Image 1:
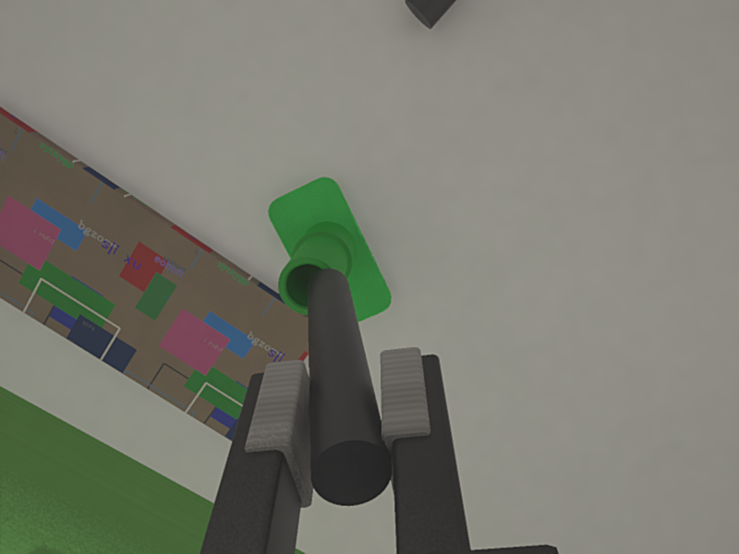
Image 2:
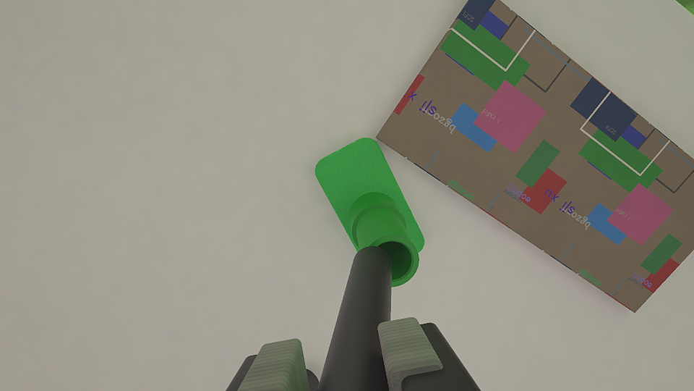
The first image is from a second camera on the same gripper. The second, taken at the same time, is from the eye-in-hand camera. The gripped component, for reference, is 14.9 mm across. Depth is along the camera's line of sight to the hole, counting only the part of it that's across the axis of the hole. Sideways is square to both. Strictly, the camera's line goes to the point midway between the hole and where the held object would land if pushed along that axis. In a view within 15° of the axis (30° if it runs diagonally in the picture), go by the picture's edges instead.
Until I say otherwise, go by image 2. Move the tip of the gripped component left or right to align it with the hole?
Right
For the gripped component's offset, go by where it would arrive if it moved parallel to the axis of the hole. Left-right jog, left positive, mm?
-7.2 mm
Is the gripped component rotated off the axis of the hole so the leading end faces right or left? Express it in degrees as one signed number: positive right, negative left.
8.6
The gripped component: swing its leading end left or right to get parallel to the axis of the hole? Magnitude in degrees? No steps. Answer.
8.6° left
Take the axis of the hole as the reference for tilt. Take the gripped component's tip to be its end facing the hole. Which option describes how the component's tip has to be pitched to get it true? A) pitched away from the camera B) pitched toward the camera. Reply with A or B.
B
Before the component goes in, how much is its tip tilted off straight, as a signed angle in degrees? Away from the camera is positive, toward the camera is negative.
+5.7°
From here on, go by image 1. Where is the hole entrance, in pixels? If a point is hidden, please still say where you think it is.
(308, 286)
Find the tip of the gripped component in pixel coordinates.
(328, 288)
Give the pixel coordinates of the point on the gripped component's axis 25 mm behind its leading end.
(332, 317)
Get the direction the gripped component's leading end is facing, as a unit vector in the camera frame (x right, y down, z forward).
[-0.12, -0.34, 0.93]
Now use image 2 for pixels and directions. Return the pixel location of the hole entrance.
(391, 261)
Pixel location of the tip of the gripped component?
(372, 264)
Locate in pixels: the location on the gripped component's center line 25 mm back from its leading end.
(367, 295)
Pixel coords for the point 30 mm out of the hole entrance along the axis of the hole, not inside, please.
(406, 303)
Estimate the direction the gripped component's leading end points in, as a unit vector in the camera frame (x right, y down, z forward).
[0.12, -0.22, 0.97]
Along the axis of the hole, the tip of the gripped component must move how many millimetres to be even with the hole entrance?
1.5 mm
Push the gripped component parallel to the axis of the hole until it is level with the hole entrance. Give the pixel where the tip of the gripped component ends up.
(371, 262)
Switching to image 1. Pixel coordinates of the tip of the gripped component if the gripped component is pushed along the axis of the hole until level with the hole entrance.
(328, 286)
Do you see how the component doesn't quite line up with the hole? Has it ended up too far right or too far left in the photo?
It's ended up too far right.
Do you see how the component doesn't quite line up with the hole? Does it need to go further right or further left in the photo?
It needs to go further left.
